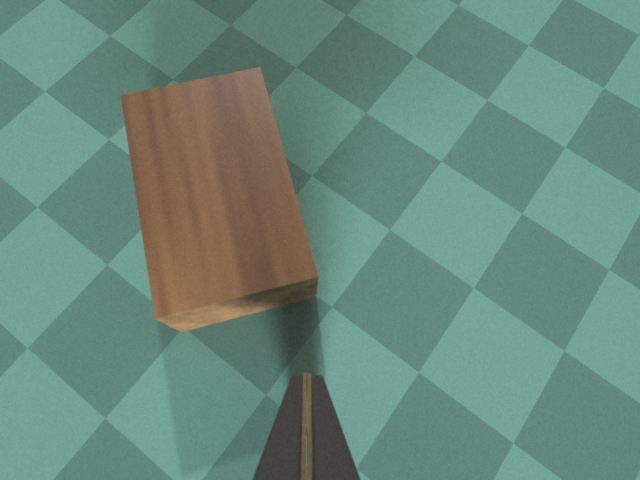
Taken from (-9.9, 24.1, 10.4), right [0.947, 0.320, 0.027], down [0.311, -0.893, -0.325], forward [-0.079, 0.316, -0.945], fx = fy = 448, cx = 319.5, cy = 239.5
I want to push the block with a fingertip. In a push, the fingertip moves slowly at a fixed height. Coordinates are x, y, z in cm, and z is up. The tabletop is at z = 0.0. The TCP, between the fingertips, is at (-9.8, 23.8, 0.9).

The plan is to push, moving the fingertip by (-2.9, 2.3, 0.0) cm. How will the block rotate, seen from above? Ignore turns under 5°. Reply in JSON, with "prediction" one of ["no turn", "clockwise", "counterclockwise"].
{"prediction": "clockwise"}

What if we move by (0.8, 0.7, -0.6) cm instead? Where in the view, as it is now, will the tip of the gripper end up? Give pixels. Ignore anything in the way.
(353, 385)
